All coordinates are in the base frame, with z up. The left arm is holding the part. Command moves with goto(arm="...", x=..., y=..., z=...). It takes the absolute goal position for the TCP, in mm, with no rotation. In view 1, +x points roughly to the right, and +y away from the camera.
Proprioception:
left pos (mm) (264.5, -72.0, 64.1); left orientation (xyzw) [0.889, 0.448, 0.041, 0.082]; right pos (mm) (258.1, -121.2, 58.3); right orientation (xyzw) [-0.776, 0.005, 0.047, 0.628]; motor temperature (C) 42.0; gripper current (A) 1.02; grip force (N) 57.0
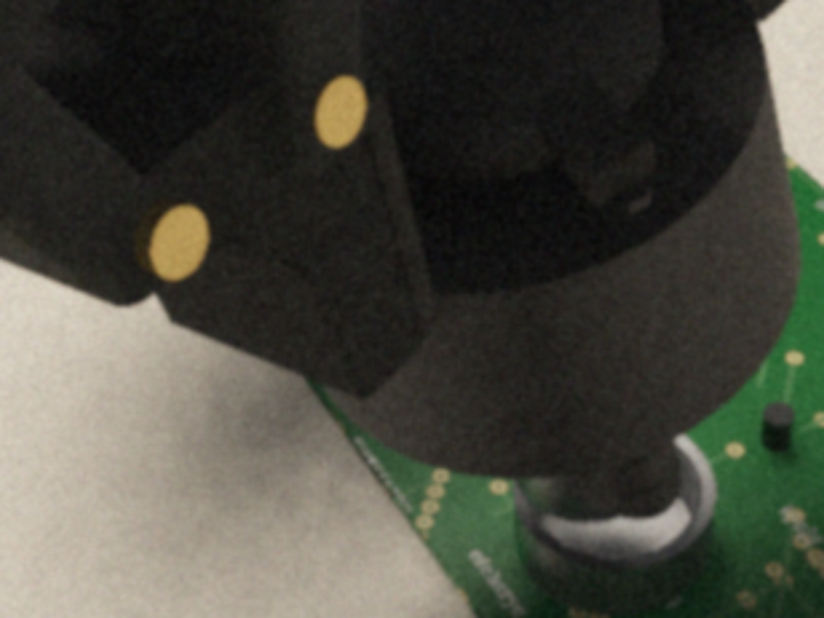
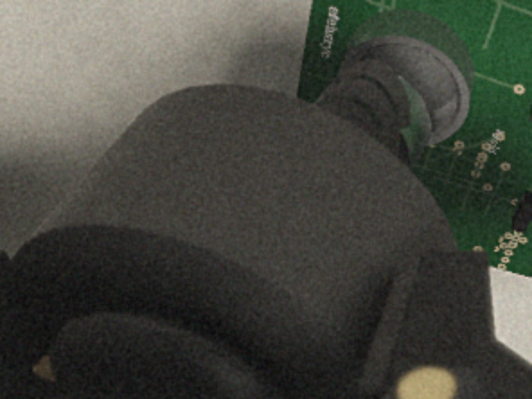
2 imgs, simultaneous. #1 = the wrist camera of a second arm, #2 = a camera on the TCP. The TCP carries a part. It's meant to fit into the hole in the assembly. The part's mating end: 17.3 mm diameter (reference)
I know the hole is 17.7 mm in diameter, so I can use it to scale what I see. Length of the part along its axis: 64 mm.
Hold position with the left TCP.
goto(arm="left", x=264.5, y=-72.0, z=64.1)

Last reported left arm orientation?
[0.889, 0.448, 0.041, 0.082]

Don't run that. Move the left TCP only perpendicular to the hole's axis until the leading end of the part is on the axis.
goto(arm="left", x=266.8, y=-70.7, z=64.1)
